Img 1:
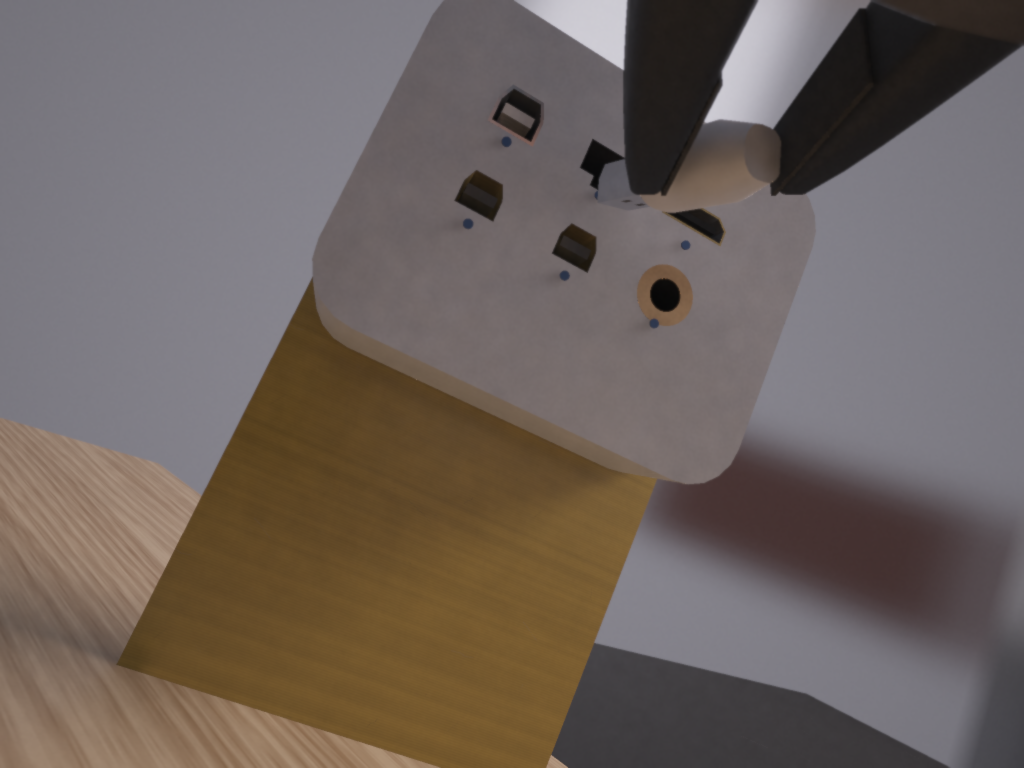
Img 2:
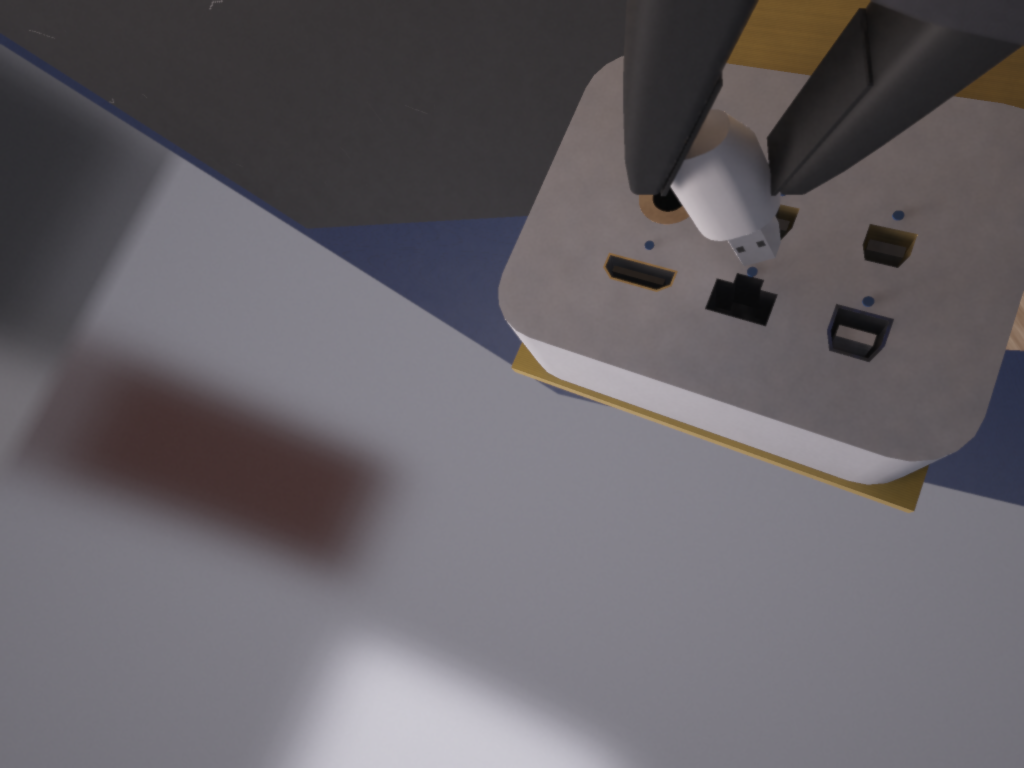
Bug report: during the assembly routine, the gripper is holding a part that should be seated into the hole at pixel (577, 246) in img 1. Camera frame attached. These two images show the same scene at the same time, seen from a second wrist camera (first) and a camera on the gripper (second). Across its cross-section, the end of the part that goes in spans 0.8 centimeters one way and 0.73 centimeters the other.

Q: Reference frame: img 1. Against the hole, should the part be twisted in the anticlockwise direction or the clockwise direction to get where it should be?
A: clockwise
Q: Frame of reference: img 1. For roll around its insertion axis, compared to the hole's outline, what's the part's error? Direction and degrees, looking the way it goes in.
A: Counterclockwise 23°
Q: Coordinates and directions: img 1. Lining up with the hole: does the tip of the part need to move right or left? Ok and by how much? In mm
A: Left, 4.2 mm
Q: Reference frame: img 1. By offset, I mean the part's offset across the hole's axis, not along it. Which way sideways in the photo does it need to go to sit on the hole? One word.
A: left
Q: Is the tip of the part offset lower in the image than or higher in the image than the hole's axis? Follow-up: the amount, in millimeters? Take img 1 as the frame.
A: Higher, 9.5 mm
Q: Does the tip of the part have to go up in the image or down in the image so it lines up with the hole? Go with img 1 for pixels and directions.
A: Down
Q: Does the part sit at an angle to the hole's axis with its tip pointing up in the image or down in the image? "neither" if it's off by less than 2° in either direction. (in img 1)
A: Up
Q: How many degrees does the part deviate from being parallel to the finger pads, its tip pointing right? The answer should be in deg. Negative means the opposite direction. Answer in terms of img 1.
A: -35
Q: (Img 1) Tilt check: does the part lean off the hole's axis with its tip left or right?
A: Left
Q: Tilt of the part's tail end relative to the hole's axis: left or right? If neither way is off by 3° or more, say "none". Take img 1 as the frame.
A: Right
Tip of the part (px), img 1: (613, 187)
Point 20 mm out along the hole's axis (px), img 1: (620, 215)
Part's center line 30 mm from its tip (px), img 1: (752, 156)
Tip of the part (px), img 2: (758, 246)
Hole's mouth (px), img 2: (772, 220)
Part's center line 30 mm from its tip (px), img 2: (702, 143)
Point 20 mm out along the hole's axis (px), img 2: (783, 161)
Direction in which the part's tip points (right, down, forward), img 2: [0.57, 0.36, 0.74]
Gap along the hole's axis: 8.2 mm
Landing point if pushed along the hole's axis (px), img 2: (754, 265)
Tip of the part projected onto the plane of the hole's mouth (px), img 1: (596, 201)
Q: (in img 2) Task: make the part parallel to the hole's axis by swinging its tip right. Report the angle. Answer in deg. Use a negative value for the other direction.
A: -20
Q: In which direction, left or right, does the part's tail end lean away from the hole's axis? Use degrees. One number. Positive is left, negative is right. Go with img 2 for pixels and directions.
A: 20
